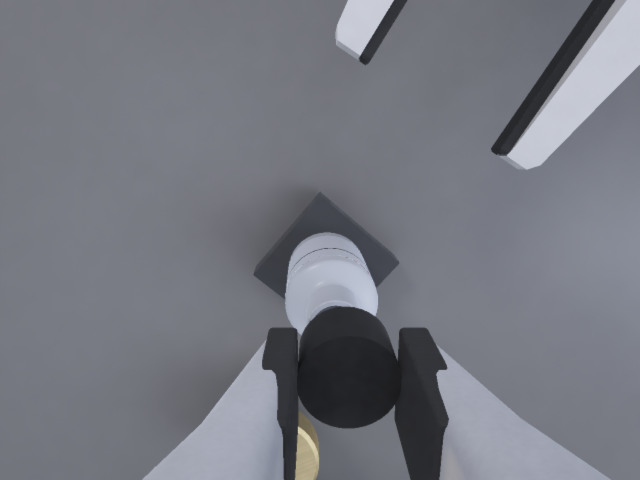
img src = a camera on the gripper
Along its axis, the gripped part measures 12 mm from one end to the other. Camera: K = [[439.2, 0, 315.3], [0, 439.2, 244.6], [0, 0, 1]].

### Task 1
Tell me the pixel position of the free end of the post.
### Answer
(335, 327)
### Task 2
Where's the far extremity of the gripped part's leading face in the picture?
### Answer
(351, 386)
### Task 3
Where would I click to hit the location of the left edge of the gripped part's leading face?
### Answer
(300, 354)
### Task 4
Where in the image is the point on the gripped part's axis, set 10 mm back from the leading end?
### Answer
(348, 376)
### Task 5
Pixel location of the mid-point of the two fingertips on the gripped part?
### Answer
(347, 374)
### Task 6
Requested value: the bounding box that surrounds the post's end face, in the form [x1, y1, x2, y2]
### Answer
[306, 300, 364, 353]
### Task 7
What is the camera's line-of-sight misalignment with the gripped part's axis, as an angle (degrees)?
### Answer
29
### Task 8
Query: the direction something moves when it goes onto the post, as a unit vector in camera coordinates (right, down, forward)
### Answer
[-0.03, -0.27, 0.96]
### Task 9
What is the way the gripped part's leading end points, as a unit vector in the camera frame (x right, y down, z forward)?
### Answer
[0.00, -0.27, 0.96]
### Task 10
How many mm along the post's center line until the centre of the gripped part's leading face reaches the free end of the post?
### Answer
8.8 mm
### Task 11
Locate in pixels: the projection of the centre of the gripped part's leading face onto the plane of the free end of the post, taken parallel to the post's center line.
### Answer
(340, 327)
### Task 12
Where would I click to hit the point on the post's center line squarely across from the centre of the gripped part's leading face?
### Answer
(338, 348)
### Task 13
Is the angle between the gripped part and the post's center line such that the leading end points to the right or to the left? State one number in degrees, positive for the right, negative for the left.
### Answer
1
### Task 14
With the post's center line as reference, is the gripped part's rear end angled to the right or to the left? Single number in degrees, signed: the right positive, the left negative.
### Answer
-1
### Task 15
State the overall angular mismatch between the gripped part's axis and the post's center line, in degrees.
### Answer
1
